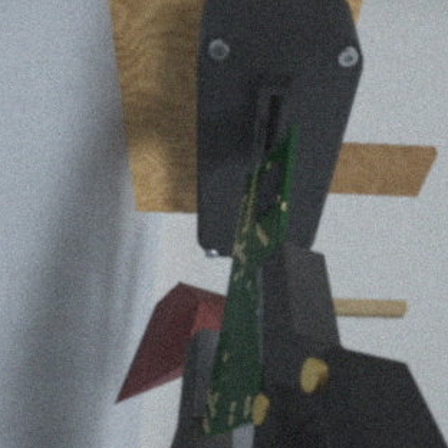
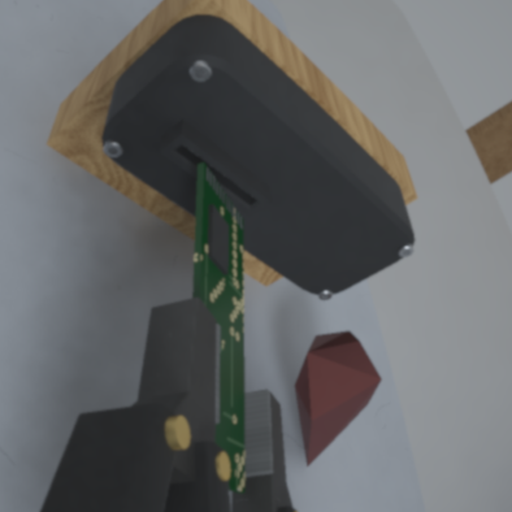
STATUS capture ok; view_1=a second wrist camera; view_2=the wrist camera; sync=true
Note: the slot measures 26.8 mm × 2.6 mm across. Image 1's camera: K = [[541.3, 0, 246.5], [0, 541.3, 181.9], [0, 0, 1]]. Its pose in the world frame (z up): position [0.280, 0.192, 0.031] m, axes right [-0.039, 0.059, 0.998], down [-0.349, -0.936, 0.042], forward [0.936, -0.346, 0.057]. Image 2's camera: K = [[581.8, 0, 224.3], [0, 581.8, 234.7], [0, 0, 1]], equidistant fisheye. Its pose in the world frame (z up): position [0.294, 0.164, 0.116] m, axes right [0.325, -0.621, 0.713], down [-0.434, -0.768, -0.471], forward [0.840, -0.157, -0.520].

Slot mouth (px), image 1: (270, 135)
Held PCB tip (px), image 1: (271, 149)
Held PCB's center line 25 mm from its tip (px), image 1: (259, 230)
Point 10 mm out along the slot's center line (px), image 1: (272, 161)
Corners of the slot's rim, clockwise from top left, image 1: (271, 96), (281, 96), (270, 169), (261, 168)
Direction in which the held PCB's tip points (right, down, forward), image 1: [0.14, -0.81, 0.57]
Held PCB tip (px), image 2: (222, 192)
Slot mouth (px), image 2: (217, 178)
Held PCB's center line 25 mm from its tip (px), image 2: (221, 283)
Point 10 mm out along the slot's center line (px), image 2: (217, 206)
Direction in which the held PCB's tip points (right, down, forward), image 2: [0.01, -0.85, 0.52]
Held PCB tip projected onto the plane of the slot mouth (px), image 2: (222, 181)
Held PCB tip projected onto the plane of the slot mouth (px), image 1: (270, 138)
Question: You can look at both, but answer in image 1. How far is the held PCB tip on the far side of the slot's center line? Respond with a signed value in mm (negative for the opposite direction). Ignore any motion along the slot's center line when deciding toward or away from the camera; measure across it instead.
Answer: +1.4
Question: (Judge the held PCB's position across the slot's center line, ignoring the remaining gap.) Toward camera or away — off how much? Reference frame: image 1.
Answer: 1.4 mm away from the camera.
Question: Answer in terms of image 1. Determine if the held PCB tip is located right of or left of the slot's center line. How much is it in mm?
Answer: 0.1 mm left
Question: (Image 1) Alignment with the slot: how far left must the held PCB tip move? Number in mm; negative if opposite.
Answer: -0.1
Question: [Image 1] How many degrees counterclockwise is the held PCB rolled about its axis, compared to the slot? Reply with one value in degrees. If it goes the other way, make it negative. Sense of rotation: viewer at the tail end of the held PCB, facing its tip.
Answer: -23
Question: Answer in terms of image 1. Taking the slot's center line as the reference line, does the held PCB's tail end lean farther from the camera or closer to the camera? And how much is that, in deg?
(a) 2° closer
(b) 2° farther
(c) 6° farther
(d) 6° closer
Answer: c
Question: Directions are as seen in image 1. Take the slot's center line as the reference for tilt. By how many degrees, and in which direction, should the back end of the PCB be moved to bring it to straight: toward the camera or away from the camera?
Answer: 6°, toward the camera
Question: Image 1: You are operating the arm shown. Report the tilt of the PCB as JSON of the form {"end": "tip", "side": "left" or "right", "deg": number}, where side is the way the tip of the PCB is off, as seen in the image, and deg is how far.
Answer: {"end": "tip", "side": "right", "deg": 9}
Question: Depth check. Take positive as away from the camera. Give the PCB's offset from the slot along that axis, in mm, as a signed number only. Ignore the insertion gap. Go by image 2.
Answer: +0.9
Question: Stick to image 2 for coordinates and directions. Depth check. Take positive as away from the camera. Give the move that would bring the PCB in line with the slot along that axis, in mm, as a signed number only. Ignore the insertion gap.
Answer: -0.9
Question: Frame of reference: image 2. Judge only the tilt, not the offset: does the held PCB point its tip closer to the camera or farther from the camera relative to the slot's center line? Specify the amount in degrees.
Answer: 11° closer
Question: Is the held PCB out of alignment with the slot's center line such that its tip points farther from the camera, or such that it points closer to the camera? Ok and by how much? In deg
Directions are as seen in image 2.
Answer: 11° closer
